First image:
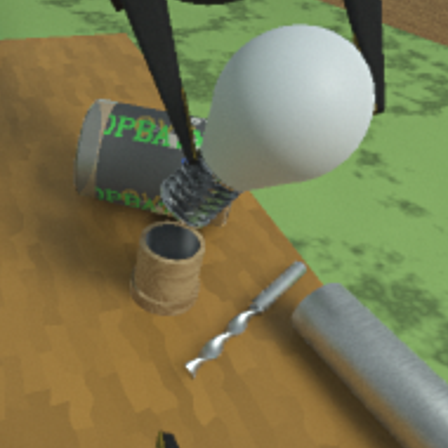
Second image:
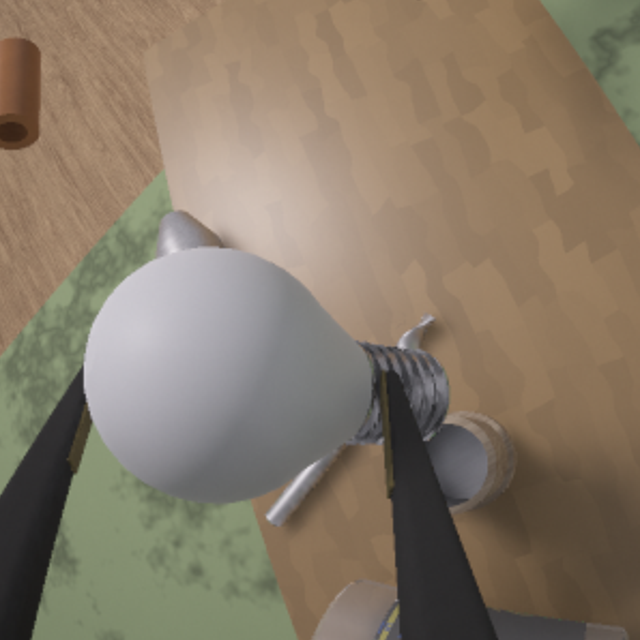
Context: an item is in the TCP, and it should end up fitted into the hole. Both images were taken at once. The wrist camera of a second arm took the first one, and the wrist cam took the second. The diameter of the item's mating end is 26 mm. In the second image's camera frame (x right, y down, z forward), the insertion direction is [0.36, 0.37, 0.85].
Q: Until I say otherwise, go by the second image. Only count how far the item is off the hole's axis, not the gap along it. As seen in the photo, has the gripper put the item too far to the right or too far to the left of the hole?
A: It has put it too far to the right.
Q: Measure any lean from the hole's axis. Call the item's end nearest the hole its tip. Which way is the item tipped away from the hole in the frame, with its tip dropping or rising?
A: dropping
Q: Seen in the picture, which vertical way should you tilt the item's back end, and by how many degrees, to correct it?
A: Down, 2°
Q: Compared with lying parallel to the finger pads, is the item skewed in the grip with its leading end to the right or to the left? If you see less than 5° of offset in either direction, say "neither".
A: Right
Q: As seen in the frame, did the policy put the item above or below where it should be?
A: Above
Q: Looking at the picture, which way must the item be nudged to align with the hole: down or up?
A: Down
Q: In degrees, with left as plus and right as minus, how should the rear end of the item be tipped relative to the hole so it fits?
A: -31°
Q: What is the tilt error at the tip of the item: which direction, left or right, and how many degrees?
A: Right, 31°
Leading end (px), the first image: (182, 205)
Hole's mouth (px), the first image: (172, 241)
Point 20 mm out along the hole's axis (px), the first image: (179, 209)
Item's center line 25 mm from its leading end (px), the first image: (223, 167)
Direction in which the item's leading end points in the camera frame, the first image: [-0.55, 0.55, 0.62]
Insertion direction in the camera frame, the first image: [-0.05, 0.74, 0.67]
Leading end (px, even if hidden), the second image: (417, 397)
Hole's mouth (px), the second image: (445, 465)
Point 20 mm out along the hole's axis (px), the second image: (429, 469)
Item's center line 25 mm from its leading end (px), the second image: (340, 391)
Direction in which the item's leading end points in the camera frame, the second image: [0.79, 0.27, 0.54]
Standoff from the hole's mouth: 36.9 mm
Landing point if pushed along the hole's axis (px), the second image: (448, 403)
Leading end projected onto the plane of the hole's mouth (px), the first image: (169, 268)
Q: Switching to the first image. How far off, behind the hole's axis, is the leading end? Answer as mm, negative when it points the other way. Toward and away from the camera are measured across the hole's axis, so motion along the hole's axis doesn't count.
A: -20.0
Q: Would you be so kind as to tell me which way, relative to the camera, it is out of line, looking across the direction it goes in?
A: Toward the camera
